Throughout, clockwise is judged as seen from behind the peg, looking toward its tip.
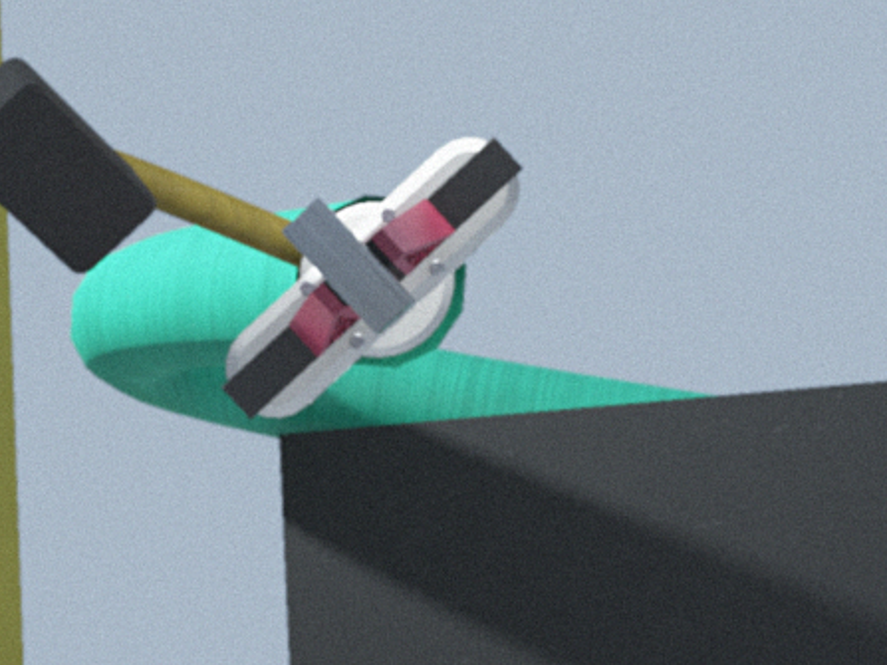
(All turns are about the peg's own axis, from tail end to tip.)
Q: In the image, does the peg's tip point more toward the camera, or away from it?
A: Toward
